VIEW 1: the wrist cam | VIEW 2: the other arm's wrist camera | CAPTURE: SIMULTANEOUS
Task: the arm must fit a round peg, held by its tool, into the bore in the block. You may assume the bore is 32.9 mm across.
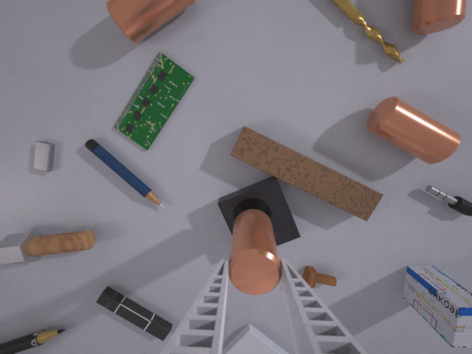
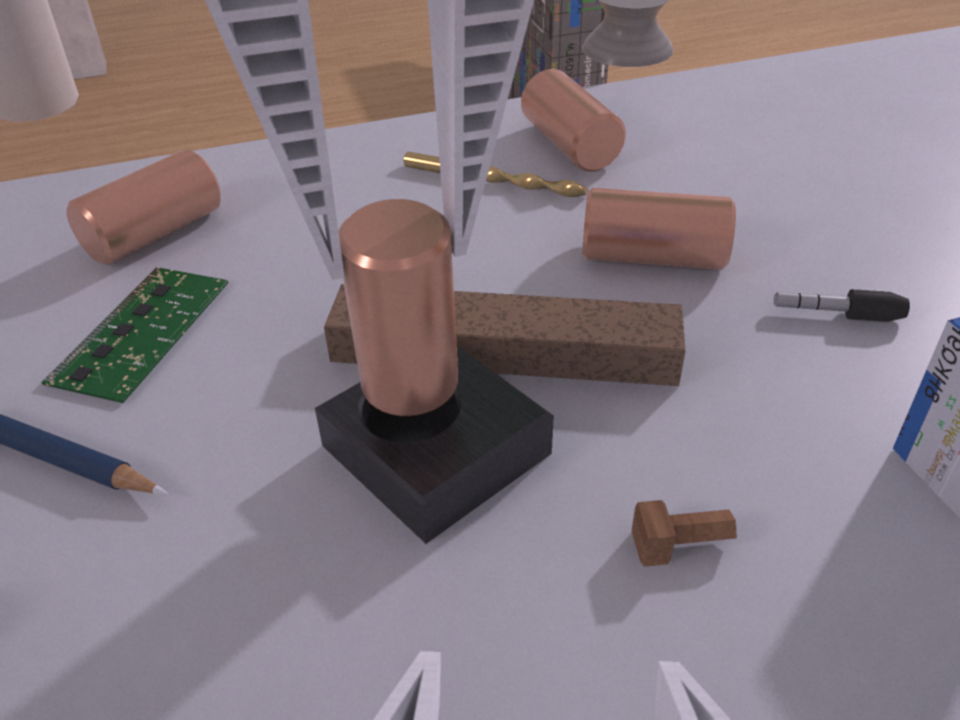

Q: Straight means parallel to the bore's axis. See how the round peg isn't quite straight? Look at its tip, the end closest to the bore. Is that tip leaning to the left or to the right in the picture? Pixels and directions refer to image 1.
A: Right
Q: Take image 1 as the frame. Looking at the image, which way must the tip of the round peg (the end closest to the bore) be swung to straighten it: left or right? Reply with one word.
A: left
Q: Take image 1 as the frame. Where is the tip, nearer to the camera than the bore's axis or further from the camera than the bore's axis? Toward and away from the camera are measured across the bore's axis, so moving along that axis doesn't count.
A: further
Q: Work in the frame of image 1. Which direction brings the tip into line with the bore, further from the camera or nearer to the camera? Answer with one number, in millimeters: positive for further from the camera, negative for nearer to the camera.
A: -3.2
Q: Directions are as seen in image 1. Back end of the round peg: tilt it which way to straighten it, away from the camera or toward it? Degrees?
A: Toward the camera, 4°
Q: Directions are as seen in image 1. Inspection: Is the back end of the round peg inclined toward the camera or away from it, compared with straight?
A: The back end is inclined 4° away from the camera.
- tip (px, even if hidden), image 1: [252, 225]
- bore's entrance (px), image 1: [251, 216]
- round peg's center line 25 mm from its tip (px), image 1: [253, 241]
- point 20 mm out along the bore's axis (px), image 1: [252, 225]
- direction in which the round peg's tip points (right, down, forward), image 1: [0.05, -0.26, 0.97]
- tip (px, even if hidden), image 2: [410, 382]
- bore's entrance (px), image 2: [409, 405]
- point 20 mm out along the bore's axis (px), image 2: [405, 361]
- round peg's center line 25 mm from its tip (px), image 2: [404, 327]
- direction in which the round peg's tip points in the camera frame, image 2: [0.02, 0.70, 0.72]
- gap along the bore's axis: 13.2 mm
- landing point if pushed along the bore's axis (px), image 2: [412, 411]
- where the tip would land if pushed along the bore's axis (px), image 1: [252, 220]
